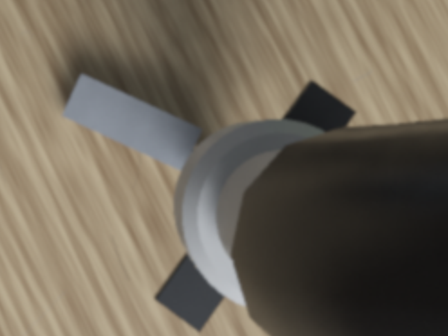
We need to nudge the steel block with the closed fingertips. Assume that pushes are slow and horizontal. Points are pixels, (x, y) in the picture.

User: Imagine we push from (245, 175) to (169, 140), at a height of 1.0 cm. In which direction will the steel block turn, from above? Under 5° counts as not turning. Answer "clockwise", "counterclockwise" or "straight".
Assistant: straight
